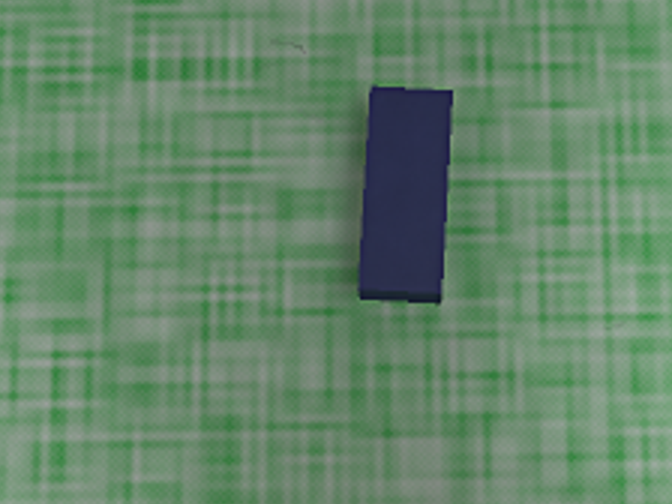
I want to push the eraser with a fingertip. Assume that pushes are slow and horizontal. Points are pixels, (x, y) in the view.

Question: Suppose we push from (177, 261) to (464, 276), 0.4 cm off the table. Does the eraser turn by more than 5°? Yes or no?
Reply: Yes

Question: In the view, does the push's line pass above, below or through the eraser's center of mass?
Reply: Below it

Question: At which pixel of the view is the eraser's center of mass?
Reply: (406, 195)
